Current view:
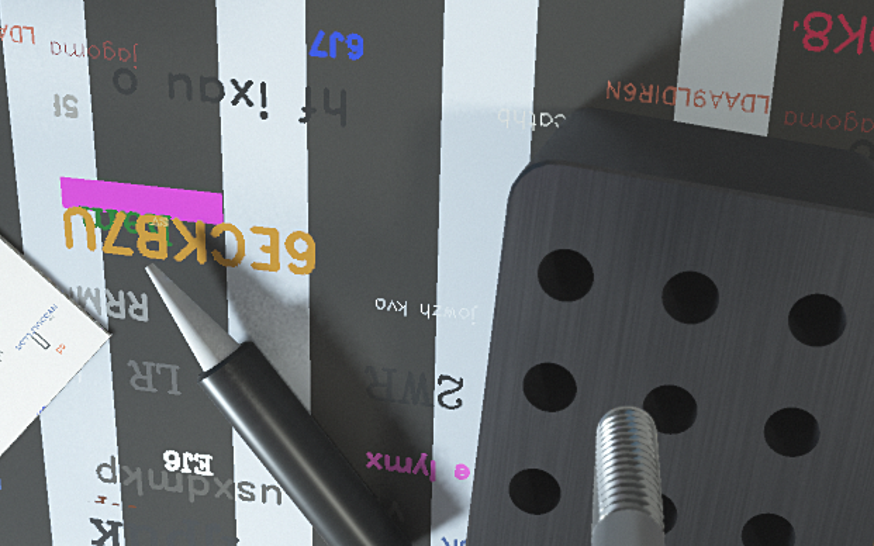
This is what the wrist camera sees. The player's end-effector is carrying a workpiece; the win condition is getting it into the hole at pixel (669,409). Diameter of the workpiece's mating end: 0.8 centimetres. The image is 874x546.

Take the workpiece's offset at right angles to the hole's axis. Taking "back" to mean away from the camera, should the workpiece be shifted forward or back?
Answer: back
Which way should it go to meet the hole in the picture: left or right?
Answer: Right
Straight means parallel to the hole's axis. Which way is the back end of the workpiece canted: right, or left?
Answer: It's canted right.
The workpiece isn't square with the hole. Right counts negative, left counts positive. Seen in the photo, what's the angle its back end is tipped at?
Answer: -6°
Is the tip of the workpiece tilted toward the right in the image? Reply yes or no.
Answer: no
